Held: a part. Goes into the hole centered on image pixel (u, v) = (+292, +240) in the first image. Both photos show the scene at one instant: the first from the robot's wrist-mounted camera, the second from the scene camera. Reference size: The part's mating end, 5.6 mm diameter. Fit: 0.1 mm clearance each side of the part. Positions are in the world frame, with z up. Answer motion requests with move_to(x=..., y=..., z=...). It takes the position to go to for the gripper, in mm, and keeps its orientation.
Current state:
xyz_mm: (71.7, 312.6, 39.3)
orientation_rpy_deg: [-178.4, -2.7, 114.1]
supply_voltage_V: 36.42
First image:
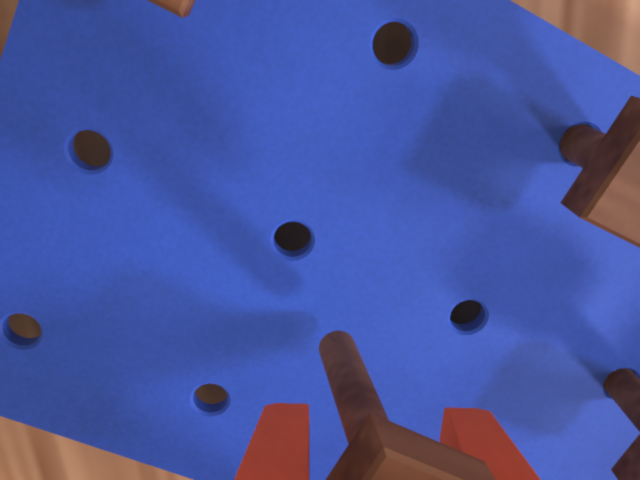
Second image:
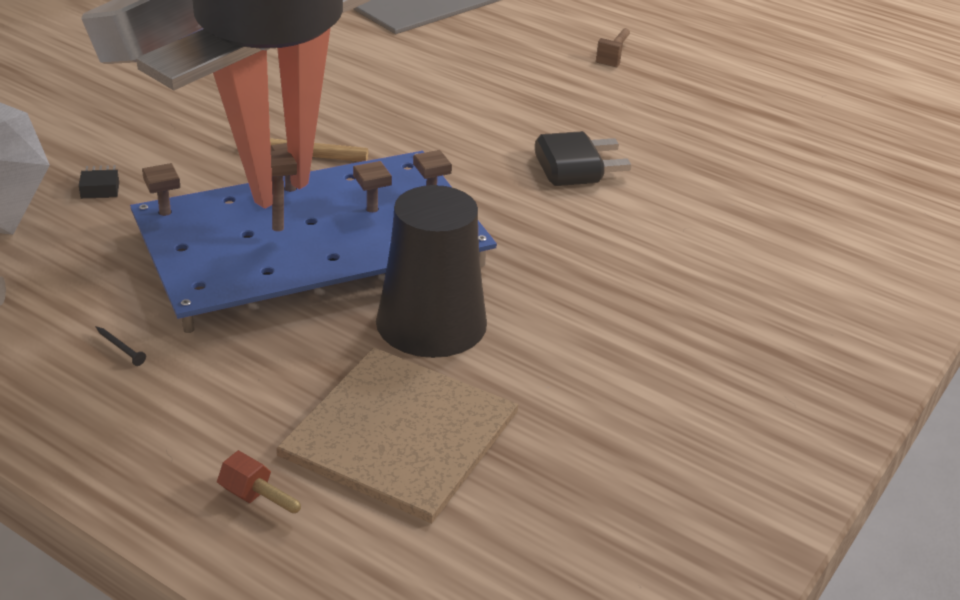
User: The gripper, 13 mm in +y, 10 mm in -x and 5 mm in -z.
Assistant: move_to(x=61.7, y=325.6, z=34.3)
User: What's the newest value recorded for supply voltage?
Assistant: 36.42 V
